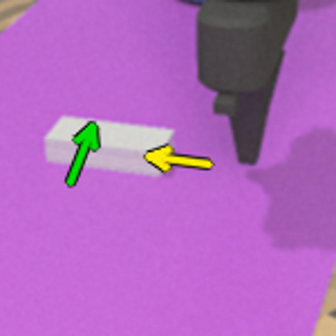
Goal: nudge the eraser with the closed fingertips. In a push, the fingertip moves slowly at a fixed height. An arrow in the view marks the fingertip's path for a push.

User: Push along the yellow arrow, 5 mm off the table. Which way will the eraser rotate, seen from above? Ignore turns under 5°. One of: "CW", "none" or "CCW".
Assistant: none
